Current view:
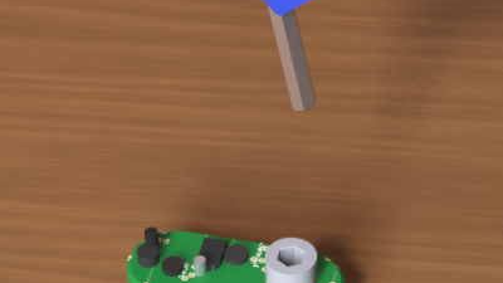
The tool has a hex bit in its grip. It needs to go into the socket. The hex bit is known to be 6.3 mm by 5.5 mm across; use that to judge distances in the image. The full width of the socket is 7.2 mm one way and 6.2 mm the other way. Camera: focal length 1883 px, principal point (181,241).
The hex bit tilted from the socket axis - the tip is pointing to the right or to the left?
right
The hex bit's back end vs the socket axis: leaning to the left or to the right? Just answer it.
left
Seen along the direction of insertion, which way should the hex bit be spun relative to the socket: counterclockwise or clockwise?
It should be spun clockwise.
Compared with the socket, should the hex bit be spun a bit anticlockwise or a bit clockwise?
clockwise
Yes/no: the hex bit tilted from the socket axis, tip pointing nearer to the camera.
yes
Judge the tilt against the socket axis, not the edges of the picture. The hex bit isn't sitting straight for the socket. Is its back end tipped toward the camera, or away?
Away
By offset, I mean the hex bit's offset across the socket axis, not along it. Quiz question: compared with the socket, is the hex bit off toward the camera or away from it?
Away from it
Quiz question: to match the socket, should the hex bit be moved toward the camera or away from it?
Toward it
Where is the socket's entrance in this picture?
(291,256)
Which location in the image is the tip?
(304,105)
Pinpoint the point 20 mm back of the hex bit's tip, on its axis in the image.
(286,30)
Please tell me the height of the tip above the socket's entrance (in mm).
41 mm
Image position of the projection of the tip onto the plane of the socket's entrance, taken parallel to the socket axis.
(306,230)
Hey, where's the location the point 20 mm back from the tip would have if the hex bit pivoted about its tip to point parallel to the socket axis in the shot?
(304,39)
